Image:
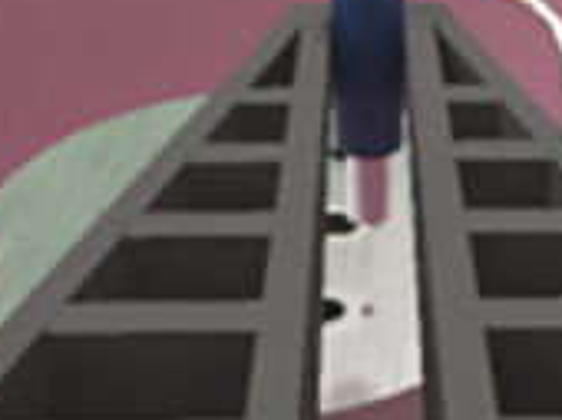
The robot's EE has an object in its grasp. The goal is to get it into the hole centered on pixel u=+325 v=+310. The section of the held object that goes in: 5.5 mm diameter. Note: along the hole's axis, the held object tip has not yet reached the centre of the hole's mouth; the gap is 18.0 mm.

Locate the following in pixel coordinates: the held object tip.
(369, 218)
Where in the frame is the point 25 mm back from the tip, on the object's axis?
(367, 38)
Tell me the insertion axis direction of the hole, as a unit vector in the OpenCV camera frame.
[0.01, 0.93, 0.37]
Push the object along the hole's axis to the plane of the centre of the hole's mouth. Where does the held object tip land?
(370, 335)
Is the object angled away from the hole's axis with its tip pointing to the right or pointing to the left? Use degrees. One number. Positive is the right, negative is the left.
0
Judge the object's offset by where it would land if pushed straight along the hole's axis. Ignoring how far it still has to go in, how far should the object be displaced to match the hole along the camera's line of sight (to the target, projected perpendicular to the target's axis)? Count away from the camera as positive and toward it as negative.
+5 mm
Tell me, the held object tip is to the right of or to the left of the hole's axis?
Right
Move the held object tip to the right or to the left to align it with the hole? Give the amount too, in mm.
Left, 6 mm
